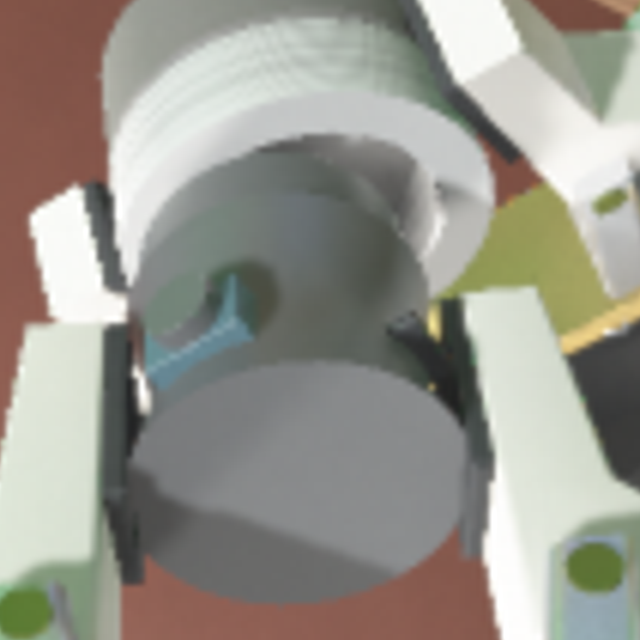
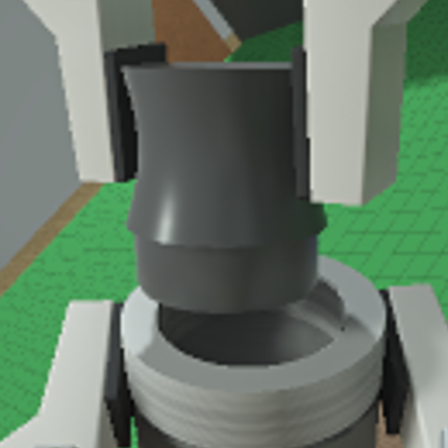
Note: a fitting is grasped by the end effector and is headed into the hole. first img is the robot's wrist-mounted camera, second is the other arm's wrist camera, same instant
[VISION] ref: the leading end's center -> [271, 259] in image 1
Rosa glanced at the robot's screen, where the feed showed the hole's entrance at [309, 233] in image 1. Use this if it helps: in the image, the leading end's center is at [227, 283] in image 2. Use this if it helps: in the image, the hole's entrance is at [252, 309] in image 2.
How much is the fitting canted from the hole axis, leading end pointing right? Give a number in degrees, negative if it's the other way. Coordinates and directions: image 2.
-3
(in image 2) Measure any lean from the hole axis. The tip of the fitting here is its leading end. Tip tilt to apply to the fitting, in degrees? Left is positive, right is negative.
-3°
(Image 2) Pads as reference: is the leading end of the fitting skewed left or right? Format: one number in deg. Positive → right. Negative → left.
-1
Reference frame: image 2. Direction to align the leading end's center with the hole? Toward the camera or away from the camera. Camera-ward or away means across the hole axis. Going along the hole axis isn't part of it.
Toward
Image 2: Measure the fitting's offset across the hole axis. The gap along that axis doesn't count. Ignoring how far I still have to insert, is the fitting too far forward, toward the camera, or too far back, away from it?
It's too far back.
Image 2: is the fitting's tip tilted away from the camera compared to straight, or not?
no
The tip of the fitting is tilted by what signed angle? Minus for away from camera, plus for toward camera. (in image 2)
+13°
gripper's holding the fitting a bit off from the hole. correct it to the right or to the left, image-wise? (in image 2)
to the right
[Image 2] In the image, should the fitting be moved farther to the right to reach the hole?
Yes
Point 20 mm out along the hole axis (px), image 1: [345, 387]
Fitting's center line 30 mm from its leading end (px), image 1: [296, 468]
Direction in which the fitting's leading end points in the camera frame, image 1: [-0.05, -0.59, 0.81]
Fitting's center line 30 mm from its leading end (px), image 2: [226, 85]
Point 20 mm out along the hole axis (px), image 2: [247, 188]
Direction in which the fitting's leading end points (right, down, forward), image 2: [0.00, 0.97, 0.25]
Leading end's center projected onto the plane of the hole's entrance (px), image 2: [228, 301]
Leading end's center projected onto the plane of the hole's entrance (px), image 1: [267, 236]
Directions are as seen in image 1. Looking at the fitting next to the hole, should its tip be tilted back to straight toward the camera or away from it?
Its tip should be tilted back toward the camera.
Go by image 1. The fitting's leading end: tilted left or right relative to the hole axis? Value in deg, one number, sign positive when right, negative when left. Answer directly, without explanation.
3
